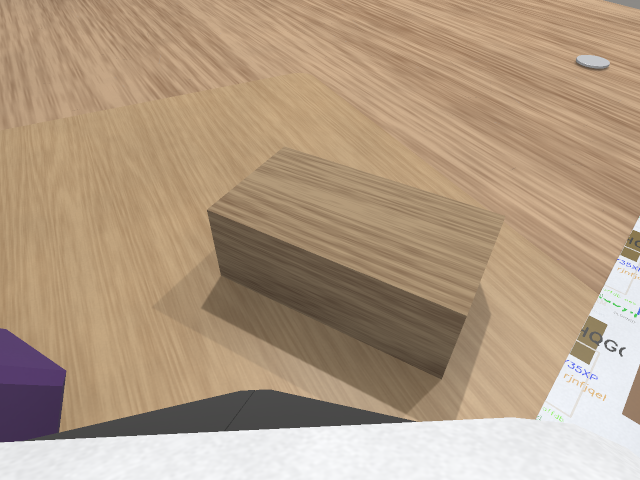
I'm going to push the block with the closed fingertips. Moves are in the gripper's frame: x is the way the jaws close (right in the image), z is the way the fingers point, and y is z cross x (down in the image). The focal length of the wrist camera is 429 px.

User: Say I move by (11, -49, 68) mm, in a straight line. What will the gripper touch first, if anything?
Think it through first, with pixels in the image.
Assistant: Path of the gripper's tip: (256, 408) to (296, 195)
Height above the table: 26 mm to 26 mm
After 48 mm, a finger hits the block at (293, 249).
Answer: The block
